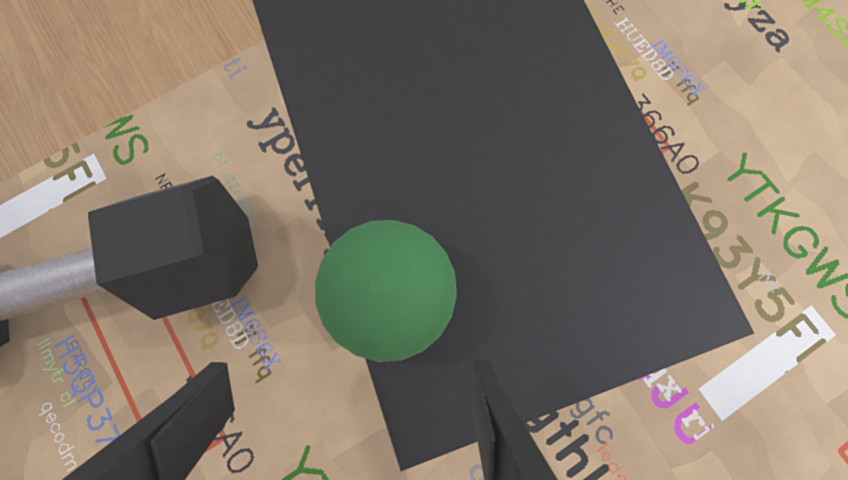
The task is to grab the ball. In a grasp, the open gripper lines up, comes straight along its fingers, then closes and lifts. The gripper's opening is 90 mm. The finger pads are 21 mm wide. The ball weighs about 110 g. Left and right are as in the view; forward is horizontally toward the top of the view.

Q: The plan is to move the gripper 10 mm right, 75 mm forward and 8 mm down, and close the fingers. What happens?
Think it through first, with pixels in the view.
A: Open fingertips: [281, 198] and [489, 196]
Their height above the table: 69 mm
Way in: clear.
Between the pads: nothing. They close 7 mm to the side of it.
Answer: The fingers miss it, and close on air.

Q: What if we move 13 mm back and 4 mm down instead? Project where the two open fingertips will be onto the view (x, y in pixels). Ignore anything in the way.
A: [233, 422] and [471, 420]

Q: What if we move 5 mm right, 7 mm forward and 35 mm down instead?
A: [283, 355] and [473, 354]
